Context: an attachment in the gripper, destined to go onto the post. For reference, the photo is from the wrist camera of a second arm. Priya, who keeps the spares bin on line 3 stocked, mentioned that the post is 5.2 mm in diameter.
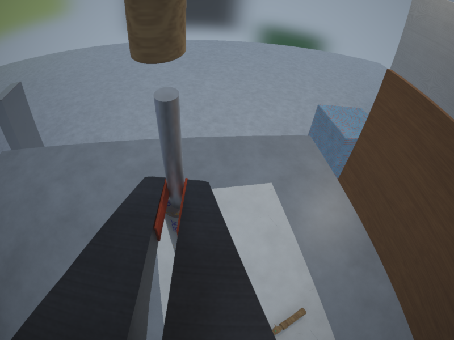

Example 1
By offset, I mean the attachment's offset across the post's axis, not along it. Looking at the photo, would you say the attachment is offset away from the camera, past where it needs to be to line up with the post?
Yes
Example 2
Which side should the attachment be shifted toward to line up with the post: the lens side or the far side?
the lens side
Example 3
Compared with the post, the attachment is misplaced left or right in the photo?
Left
